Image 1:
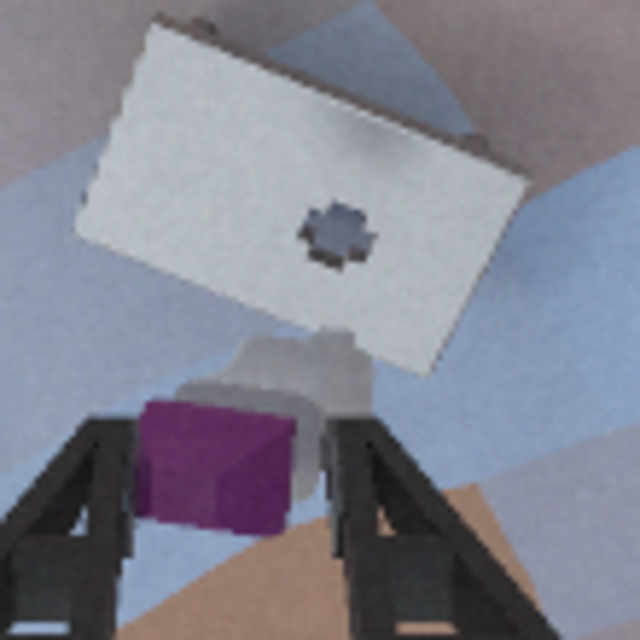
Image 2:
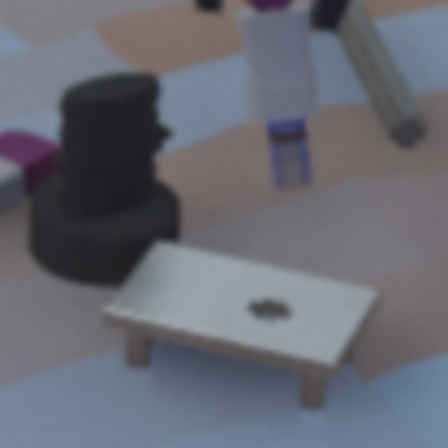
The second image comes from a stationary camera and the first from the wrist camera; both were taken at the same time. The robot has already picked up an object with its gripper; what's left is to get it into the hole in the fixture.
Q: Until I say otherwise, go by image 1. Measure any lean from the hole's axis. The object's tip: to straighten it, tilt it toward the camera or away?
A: Toward, by 16°.
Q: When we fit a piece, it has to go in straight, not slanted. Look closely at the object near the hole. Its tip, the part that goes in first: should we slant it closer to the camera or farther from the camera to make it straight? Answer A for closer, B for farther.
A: A
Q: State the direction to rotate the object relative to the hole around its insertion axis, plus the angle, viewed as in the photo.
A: clockwise, 21°
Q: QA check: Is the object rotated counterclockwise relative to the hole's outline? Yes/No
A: Yes
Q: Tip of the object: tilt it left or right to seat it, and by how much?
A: Left by 12°
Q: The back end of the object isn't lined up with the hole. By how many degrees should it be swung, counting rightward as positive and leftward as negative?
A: +12°
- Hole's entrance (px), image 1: [337, 237]
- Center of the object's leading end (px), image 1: [337, 361]
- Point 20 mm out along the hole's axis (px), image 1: [318, 323]
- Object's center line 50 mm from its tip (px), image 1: [189, 489]
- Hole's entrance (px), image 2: [270, 309]
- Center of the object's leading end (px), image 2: [293, 185]
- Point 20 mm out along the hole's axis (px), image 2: [276, 218]
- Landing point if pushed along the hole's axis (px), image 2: [284, 310]
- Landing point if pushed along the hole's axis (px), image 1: [361, 240]
